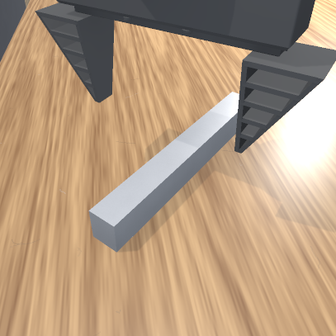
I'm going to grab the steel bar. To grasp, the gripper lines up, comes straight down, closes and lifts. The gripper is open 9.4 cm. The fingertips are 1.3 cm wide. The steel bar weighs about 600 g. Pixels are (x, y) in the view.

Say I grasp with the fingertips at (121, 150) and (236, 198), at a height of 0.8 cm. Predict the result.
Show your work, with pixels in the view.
Way in: clear.
The fingers overlap it by 1.5 cm from their tips.
Width at the pads: 2.0 cm
Once gripped, the pads press on it head-on.
Weight: about 600 g
Center of mass: (185, 156), 1.6 cm horizontally from the middle of where it's gripped
The pads can hold that.
Answer: It's held firmly, and lifts cleanly.
